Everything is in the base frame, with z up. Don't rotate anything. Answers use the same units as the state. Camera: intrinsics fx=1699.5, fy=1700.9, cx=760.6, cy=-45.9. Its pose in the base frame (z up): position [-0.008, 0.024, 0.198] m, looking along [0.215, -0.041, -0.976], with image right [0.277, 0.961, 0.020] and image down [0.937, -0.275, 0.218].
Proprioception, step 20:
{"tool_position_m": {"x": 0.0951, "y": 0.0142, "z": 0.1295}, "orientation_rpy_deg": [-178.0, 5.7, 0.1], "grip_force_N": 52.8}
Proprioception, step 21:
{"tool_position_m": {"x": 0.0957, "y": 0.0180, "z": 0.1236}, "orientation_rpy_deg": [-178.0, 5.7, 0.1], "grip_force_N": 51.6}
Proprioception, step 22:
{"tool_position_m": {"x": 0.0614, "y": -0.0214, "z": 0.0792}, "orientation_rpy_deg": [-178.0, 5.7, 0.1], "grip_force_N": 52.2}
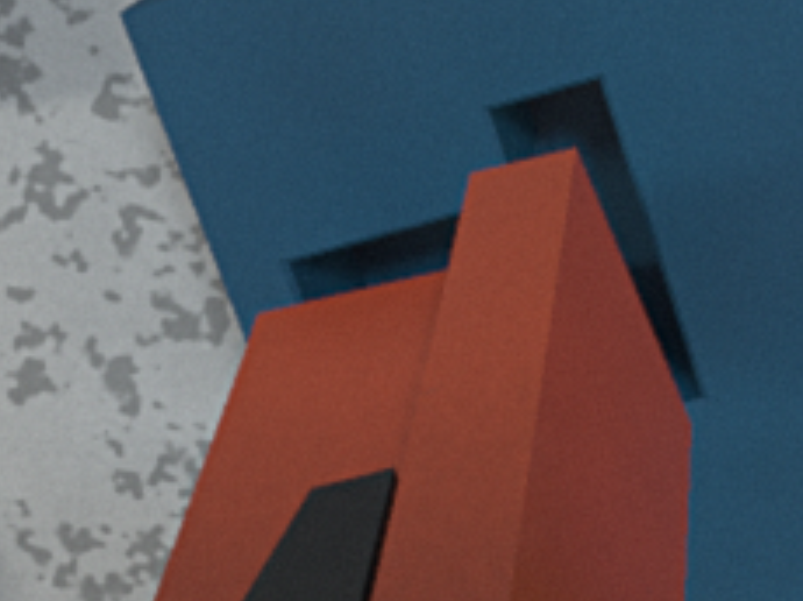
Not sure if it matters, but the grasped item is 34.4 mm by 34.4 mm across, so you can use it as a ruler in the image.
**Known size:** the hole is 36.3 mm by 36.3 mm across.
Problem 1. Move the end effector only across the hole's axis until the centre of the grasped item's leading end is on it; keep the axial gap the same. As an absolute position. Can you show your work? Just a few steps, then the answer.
Now at {"x": 0.0614, "y": -0.0214, "z": 0.0792}
Move by {"x": 0.0025, "y": -0.0010, "z": 0.0000}
x: 0.0614 + 0.0025 = 0.0639
y: -0.0214 - 0.0010 = -0.0224
z: 0.0792 + 0.0000 = 0.0792
Answer: {"x": 0.0639, "y": -0.0224, "z": 0.0792}
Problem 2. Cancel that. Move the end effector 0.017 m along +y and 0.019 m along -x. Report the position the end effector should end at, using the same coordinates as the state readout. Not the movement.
{"x": 0.0424, "y": -0.0044, "z": 0.0792}
